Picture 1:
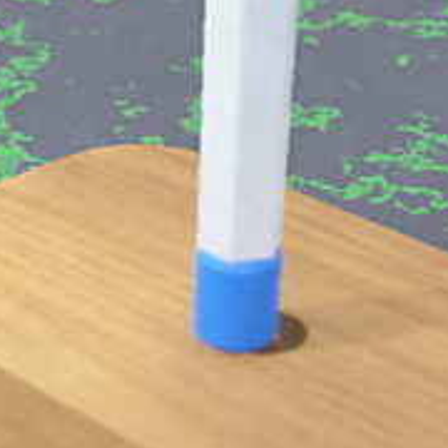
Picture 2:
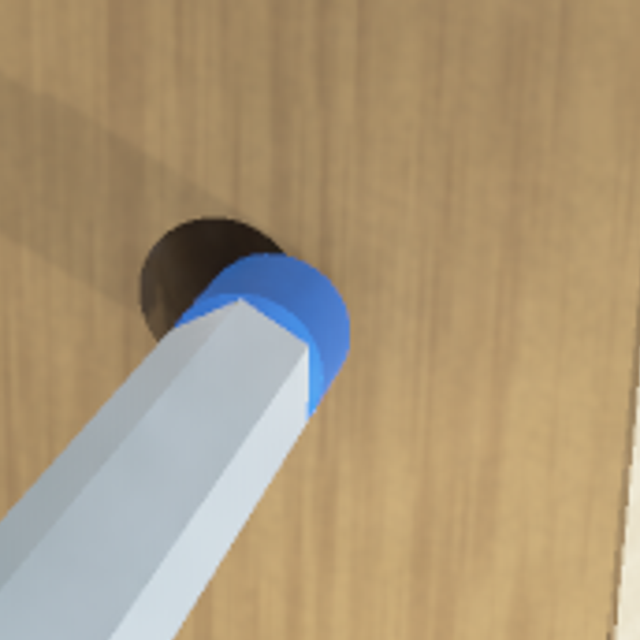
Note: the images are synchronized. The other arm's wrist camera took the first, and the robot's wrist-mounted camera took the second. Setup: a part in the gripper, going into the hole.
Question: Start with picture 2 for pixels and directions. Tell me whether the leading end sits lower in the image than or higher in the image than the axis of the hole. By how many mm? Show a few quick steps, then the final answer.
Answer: Leading end at [280, 322], hole at [221, 298]
Gap along the axis ≈ 0.2 mm
Pushed straight in, it lands at [280, 321]
Its miss has a component of 22.3 px down in the image
Scale that way ≈ 18.52 px/mm
Offset = 22.3 / 18.52 = 1.2 mm
Final answer: lower, 1.2 mm

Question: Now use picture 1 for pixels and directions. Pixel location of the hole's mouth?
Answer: [263, 331]

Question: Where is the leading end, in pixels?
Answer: [234, 337]

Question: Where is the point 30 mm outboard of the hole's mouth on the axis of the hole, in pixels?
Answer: [278, 14]

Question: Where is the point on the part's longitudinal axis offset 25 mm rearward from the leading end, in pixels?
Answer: [248, 77]

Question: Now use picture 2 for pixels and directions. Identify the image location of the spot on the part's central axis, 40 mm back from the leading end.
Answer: [61, 615]

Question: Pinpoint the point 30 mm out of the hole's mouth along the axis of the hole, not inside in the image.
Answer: [70, 498]

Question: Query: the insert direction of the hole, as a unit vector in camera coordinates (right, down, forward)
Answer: [0.00, -0.43, 0.90]

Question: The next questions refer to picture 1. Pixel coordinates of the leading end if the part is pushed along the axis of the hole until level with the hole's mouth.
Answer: [234, 339]
